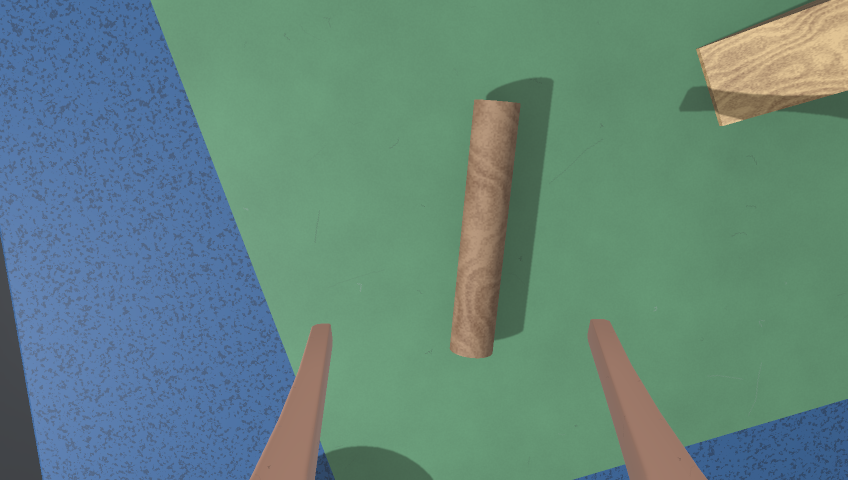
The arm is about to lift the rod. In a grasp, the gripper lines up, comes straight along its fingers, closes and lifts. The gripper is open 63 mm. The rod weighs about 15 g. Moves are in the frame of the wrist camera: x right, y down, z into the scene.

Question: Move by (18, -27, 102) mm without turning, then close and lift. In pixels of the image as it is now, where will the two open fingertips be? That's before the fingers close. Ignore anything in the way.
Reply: (413, 228) and (569, 226)

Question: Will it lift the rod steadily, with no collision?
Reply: Yes.

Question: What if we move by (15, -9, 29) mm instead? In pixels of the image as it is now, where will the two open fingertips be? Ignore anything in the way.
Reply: (399, 287) and (615, 283)

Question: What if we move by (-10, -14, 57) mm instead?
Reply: (326, 266) and (515, 263)
